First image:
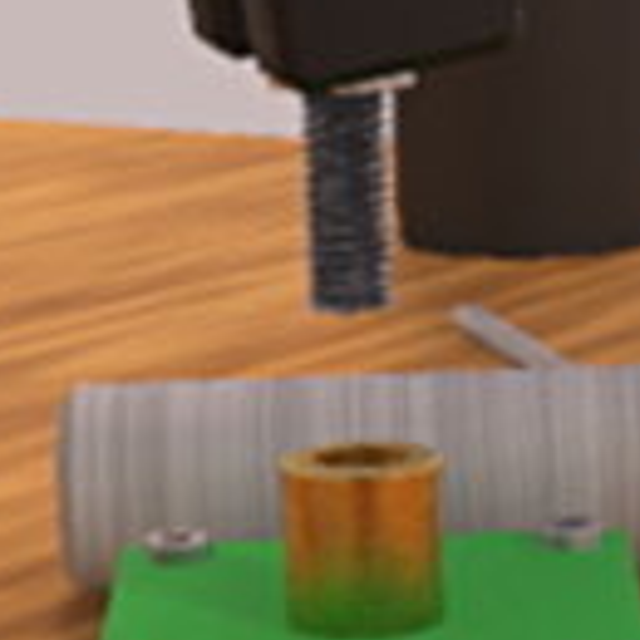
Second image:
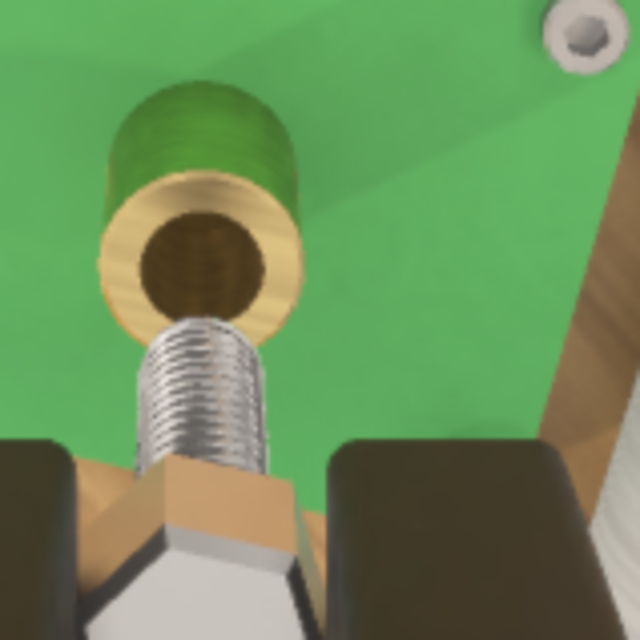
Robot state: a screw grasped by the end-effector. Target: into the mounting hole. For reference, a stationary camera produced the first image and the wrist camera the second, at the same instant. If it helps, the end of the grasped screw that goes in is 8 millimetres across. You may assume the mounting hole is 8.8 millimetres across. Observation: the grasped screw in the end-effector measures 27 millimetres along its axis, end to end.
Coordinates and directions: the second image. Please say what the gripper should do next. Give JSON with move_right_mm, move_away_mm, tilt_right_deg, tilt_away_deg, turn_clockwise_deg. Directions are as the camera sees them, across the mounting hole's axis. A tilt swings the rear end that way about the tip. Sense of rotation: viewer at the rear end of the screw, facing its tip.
{"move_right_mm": 0.0, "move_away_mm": 0.3, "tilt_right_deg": 0, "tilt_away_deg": 0, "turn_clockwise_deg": 0}
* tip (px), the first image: (350, 308)
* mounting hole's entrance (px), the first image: (359, 457)
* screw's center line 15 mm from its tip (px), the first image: (344, 138)
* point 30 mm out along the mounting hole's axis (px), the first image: (347, 120)
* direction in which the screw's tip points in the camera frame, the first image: [0.04, 0.96, 0.29]
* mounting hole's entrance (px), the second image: (202, 269)
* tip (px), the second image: (201, 370)
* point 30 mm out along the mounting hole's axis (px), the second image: (201, 535)
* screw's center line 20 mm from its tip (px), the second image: (201, 567)
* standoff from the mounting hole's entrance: 13.5 mm
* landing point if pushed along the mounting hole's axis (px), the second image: (201, 265)
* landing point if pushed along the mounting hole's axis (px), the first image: (356, 457)
